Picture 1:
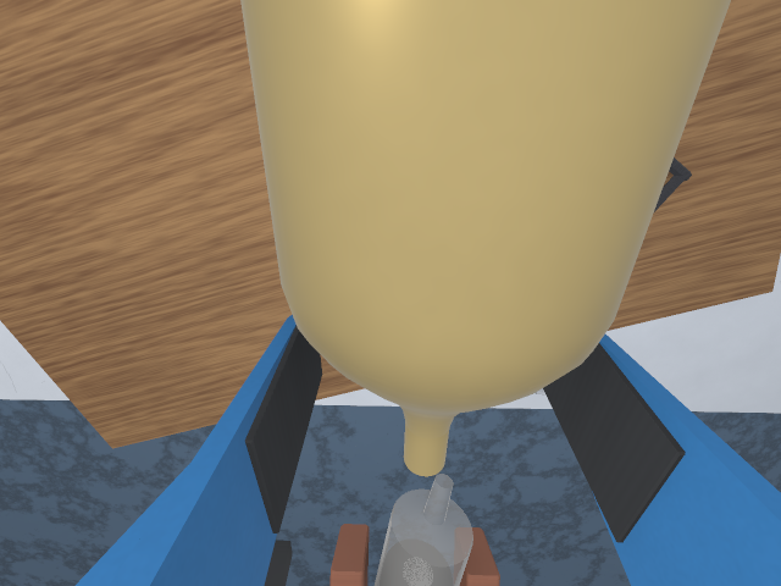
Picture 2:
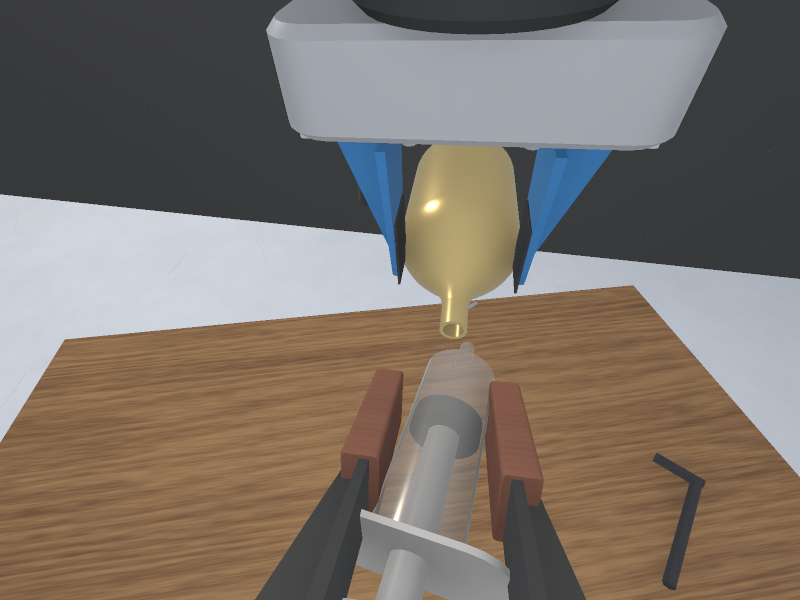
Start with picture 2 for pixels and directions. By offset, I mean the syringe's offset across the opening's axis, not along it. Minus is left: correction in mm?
-5.6 mm

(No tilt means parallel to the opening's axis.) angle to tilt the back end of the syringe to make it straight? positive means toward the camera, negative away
-11°

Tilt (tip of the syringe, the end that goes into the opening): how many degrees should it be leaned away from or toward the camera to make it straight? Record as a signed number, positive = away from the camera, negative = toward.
-11°

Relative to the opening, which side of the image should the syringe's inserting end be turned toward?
Left
